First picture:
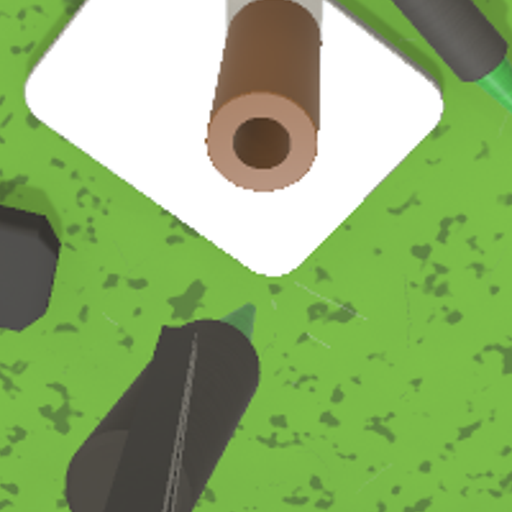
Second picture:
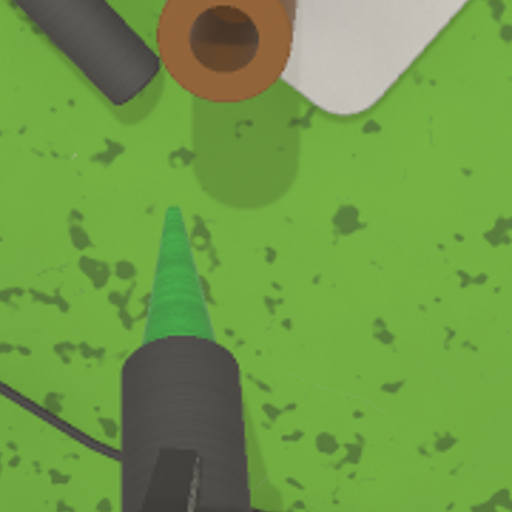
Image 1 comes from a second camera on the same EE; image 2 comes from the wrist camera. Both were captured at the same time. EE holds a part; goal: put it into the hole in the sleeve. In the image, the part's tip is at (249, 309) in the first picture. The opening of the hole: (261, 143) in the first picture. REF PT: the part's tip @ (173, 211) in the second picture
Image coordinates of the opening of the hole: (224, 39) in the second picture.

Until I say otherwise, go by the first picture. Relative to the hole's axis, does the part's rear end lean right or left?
left
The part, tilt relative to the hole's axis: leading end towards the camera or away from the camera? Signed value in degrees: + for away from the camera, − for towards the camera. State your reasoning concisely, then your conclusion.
Leading end at (249, 309)
30 mm back along its center line: (210, 367)
If it were straight, that would be at (236, 425)
The difference has a component of 46.5 px towards the camera
At about 5.5 px/mm, that's 46.5 / 5.5 = 8.5 mm
Its rear end leans asin(8.5 / 30) = 16° that way, so its leading end points away from the camera
=> 16
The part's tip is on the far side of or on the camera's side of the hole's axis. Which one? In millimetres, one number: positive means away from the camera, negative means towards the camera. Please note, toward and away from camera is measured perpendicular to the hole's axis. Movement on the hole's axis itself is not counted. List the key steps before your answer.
The first picture: leading end at (249, 309), hole at (261, 143)
The second picture: leading end at (173, 211), hole at (224, 39)
Let g be the gap along the axis, d the offset away from the first picture's camera, and s the offset to the right in the first picture
s ≈ 1.3 mm
In the first picture it looks 27.6 mm out along the axis: 0.45 g + 0.89 d = 27.6
In the second picture it looks 24.5 mm out along the axis: 0.33 g - 0.93 d + 0.15 s = 24.5
Solving: g = 66.4 mm, d = -2.6 mm
=> -2.6
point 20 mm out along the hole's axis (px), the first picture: (256, 188)
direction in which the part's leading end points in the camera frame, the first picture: [0.21, -0.18, 0.96]
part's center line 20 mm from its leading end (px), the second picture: (178, 316)
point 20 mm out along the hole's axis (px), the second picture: (214, 78)
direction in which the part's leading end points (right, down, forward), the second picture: [-0.05, -0.71, 0.71]
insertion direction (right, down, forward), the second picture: [0.09, -0.47, 0.88]
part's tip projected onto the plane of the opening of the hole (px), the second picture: (215, 53)
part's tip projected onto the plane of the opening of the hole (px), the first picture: (268, 132)
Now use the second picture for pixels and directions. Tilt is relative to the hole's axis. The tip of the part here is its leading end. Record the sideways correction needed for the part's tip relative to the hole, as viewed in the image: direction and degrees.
Right, 12°
